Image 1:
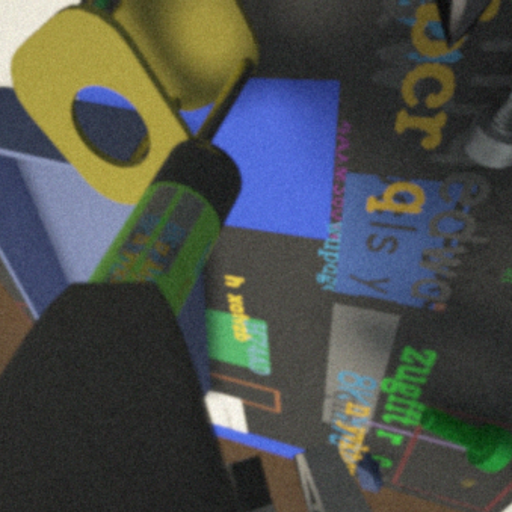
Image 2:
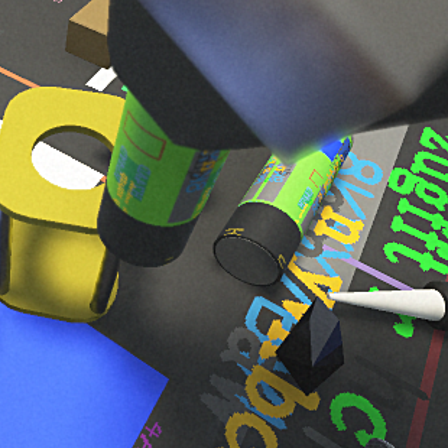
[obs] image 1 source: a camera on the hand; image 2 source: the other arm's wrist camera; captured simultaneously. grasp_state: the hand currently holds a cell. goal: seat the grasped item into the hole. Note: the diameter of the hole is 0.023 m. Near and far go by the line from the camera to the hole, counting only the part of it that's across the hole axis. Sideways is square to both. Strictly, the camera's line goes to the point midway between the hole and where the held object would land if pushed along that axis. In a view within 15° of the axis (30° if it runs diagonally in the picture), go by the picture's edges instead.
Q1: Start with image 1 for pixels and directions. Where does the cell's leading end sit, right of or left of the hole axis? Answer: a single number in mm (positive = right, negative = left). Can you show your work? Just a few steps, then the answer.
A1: Tip at (204, 174), hole at (110, 129)
Gap along the axis ≈ 0.1 mm
Pushed straight in, it lands at (204, 174)
Its miss has a component of 103.6 px right
Scale that way ≈ 4.01 px/mm
Offset = 103.6 / 4.01 = 25.8 mm
=> 25.8
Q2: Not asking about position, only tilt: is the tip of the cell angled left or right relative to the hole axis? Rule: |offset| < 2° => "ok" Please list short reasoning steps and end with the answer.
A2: Tip at (204, 174)
30 mm back along its center line: (156, 258)
If it were straight, that would be at (156, 258)
The difference has a component of 0.0 px left
At about 4.34 px/mm, that's 0.0 / 4.34 = 0.0 mm
Its back end leans asin(0.0 / 30) = 0° that way
=> ok
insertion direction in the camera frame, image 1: [0.40, -0.81, 0.44]
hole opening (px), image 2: (74, 155)
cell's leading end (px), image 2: (140, 229)
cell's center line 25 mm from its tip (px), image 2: (164, 159)
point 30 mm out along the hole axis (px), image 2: (89, 67)
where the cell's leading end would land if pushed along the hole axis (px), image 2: (140, 229)
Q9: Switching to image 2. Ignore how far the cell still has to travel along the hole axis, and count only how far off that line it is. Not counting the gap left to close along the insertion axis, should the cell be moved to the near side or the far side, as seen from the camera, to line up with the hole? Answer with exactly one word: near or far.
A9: far
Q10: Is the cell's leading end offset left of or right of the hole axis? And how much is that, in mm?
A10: right, 20.1 mm
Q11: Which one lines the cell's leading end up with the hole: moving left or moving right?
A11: left
